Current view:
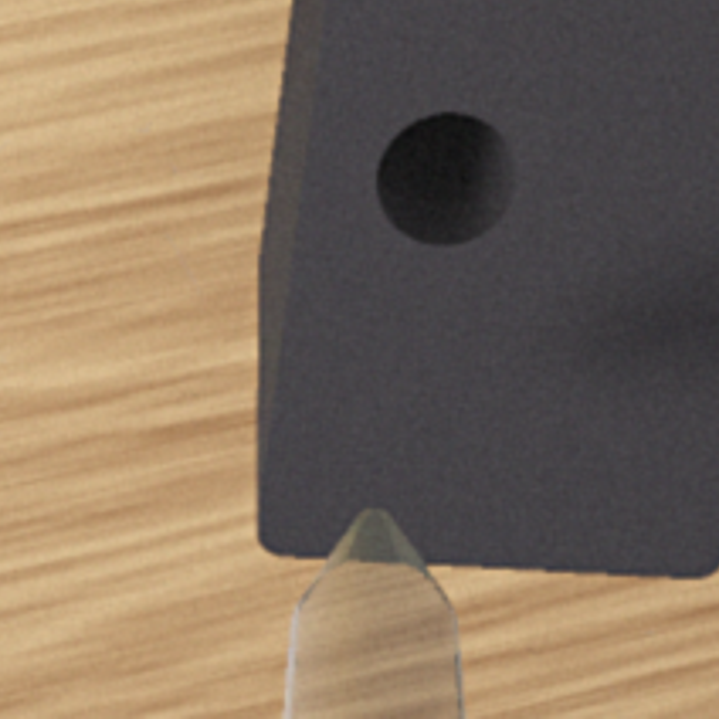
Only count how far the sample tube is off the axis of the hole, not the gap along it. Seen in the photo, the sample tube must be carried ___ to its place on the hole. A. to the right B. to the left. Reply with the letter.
A
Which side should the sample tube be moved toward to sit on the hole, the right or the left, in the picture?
right
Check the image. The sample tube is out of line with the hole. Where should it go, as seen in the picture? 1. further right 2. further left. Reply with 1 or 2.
1
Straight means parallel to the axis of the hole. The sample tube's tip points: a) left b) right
b
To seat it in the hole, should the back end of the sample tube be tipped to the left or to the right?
right
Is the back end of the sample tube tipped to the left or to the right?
left
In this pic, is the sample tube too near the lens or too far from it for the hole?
Too far
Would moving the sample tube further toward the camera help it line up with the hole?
Yes
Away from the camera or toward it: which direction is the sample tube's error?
Away from the camera.
